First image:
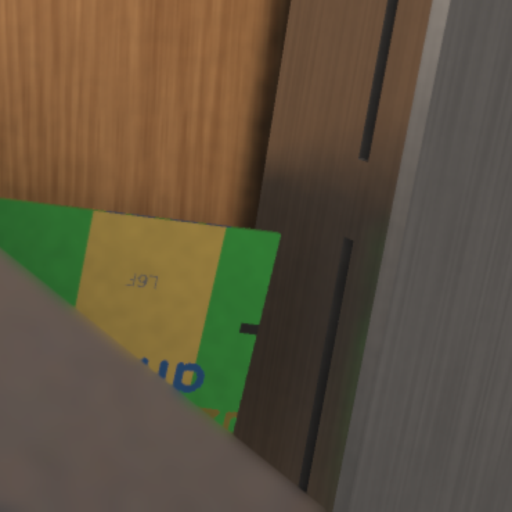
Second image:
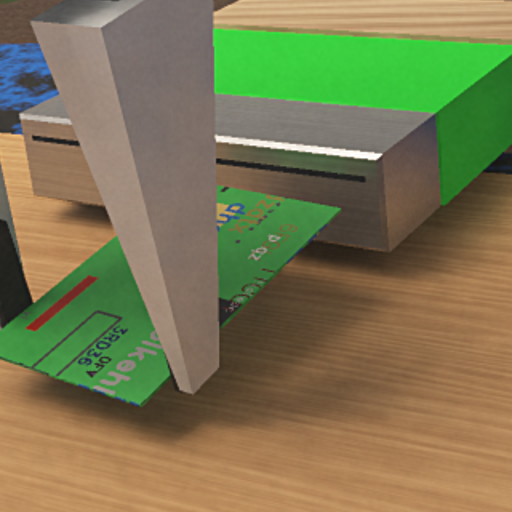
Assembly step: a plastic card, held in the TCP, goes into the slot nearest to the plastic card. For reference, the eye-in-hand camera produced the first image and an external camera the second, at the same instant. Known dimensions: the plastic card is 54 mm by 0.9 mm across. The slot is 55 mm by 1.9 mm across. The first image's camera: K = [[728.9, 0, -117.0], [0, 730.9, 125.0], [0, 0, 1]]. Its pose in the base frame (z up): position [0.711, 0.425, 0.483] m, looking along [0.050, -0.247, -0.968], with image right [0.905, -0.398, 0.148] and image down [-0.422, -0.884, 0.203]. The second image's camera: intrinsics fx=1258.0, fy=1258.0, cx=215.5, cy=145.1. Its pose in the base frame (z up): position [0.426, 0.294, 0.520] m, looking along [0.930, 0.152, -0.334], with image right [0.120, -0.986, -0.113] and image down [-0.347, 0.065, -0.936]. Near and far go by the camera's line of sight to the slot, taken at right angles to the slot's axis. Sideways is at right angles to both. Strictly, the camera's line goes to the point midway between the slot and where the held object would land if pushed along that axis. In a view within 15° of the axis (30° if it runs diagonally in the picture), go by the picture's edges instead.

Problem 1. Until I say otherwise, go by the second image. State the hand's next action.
Tilt the plastic card's back end 5 degrees up in the image and 9 degrees towards the camera, pivoting on its tip. Move the plastic card 0.0027 m up in the image and 0.0022 m towards the camera. Then guide it straight in.
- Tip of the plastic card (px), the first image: [241, 394]
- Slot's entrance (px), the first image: [317, 405]
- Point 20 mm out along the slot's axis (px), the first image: [200, 410]
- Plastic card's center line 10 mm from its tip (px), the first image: [179, 386]
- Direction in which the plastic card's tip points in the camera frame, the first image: [0.99, 0.12, 0.01]
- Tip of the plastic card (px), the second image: [260, 193]
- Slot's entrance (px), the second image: [279, 168]
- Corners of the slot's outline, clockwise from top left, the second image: [201, 156], [363, 176], [363, 182], [202, 162]
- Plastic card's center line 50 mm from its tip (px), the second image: [149, 292]
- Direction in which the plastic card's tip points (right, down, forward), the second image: [0.59, -0.48, 0.66]
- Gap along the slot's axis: 0.0108 m
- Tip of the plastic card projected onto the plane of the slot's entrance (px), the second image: [279, 180]
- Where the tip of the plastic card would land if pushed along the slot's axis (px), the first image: [302, 391]
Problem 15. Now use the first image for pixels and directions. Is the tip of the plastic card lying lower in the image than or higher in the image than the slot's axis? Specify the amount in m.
Higher, 0.0021 m
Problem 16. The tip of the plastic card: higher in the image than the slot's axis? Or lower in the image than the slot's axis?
Higher
